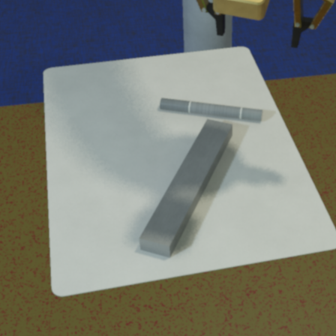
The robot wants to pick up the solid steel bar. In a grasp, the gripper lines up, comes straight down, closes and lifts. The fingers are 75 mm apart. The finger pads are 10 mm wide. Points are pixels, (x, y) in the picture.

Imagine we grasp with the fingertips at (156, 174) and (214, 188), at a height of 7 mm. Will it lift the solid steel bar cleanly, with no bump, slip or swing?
Yes.
